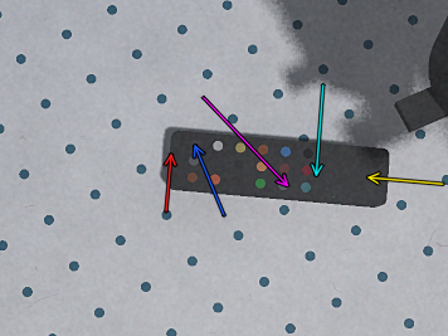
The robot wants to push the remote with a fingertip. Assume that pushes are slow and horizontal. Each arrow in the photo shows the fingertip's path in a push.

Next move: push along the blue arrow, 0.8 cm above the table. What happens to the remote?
It slides, and turns clockwise by about 25° (seen from above).
